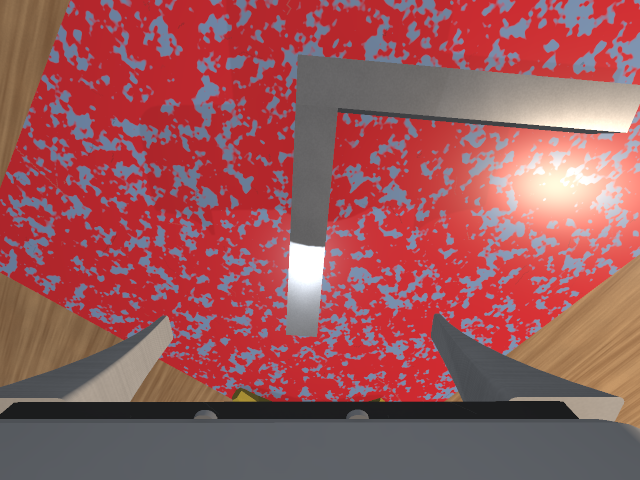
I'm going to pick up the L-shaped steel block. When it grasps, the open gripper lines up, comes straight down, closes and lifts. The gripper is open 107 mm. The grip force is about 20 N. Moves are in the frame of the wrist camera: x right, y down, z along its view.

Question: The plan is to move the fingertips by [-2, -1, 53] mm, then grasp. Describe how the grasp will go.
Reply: It swings in the fingers, since they grip too far from its center of mass.

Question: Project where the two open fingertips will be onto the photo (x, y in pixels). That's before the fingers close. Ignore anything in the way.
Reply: [215, 297] and [391, 296]

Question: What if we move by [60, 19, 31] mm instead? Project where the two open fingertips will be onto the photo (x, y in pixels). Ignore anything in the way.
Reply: [316, 342] and [521, 341]

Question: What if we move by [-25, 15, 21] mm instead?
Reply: [143, 343] and [362, 342]

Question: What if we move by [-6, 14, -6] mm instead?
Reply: [146, 367] and [423, 366]
